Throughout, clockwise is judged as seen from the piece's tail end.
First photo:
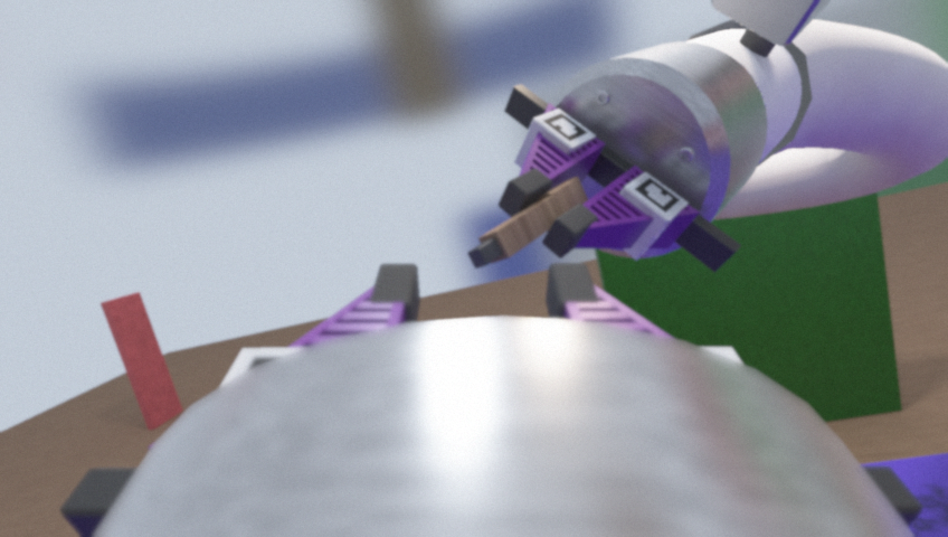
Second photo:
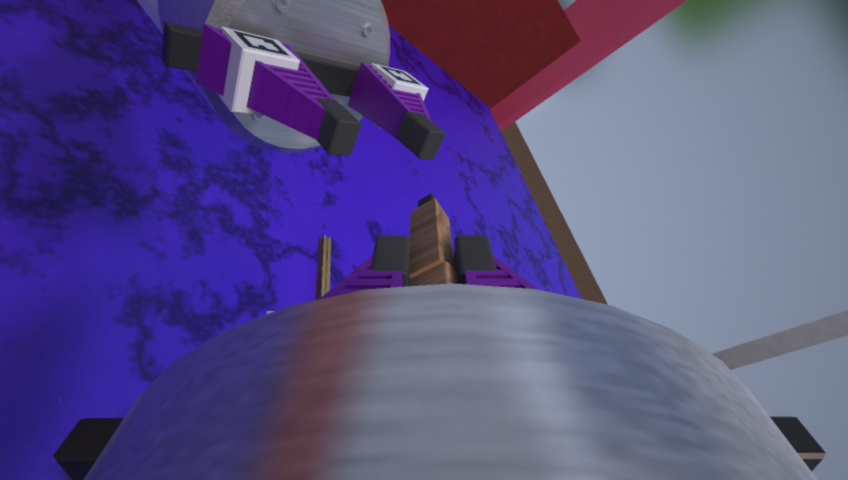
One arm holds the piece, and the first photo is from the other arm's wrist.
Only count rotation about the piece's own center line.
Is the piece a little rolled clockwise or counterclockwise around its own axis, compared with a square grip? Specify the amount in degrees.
31.9 deg counterclockwise
